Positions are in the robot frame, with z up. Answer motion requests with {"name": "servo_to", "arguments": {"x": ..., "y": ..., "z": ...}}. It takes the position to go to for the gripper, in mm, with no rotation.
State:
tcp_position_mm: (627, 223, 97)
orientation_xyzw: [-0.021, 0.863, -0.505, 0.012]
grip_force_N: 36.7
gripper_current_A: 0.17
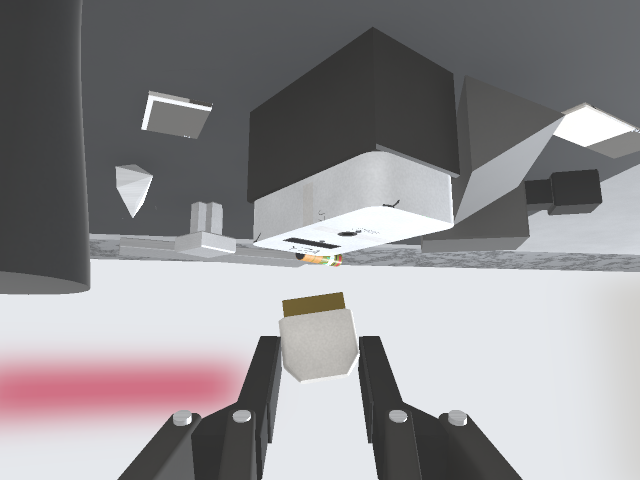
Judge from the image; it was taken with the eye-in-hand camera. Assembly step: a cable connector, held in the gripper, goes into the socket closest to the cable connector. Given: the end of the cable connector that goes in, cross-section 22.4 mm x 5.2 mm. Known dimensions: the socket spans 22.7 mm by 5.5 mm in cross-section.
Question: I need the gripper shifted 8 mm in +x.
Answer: {"name": "servo_to", "arguments": {"x": 635, "y": 223, "z": 97}}

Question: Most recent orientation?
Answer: [-0.021, 0.863, -0.505, 0.012]
